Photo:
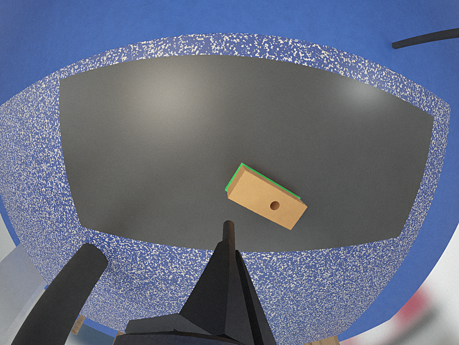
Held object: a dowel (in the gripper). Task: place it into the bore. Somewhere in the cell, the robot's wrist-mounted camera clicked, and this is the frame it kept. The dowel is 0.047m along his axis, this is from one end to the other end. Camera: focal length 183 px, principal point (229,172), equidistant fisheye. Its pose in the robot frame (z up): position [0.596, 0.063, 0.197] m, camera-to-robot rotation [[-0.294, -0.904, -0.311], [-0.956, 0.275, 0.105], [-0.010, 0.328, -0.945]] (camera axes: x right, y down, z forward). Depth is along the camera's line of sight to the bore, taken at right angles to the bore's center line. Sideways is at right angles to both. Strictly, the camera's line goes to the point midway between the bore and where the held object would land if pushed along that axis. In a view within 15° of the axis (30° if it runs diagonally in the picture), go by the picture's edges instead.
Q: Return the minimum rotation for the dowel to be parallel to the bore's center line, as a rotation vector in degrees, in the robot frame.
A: [3, 1, 0]
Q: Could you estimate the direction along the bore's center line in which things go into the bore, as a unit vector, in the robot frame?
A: [-0.07, 0.08, -0.99]
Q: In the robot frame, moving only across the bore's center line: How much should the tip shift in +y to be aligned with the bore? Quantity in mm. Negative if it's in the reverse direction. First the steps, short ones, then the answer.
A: Move right ≈ 49.1 mm, along [0.06, -0.99, -0.09]
Move away from the camera ≈ 13.2 mm, along [-1.00, -0.07, 0.07]
y: 49.1 × -0.99 + 13.2 × -0.07 = -49.5 mm
Final answer: -49.5
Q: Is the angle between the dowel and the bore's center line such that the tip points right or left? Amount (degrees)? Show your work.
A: Tip at (228,225)
10 mm back along its center line: (228,231)
If it were straight, that would be at (229,230)
The difference has a component of 0.6 px left
At about 1.15 px/mm, that's 0.6 / 1.15 = 0.5 mm
Its rear end leans asin(0.5 / 10) = 3° that way, so its tip points right
Final answer: Right, 3 degrees
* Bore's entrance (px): (274,205)
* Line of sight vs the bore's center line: 29 degrees
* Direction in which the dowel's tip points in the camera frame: [0.00, -0.27, 0.96]
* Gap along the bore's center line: 27.6 mm
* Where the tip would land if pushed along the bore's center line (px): (227,211)
